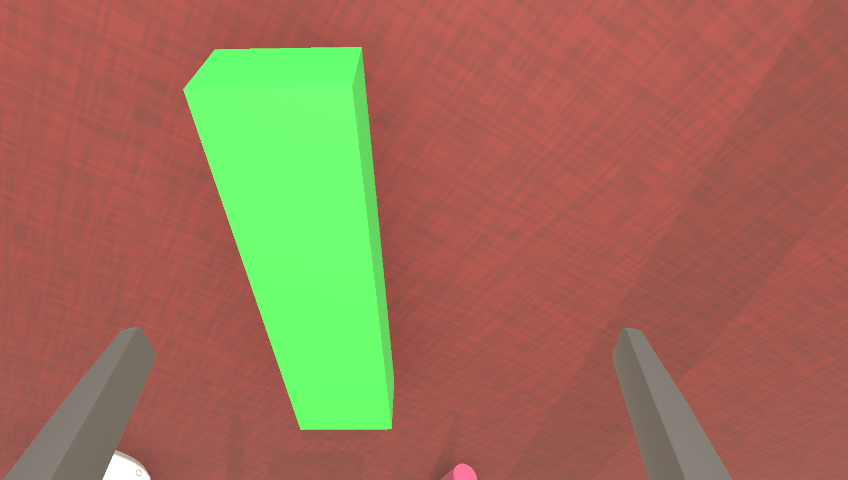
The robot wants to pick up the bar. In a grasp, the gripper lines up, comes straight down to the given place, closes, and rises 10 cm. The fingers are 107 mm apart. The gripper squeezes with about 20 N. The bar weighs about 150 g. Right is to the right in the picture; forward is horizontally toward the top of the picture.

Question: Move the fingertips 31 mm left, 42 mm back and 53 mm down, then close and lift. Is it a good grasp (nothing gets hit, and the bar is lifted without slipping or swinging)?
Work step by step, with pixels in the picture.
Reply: Open fingertips: [162, 293] and [461, 294]
Their height above the table: 17 mm
Way in: clear.
The fingers overlap it by 8 mm from their tips.
Width at the pads: 41 mm
Once gripped, the pads press on it head-on.
Weight: about 150 g
Center of mass: [323, 283], 1 mm horizontally from the middle of where it's gripped
The pads can hold that.
Answer: Yes.
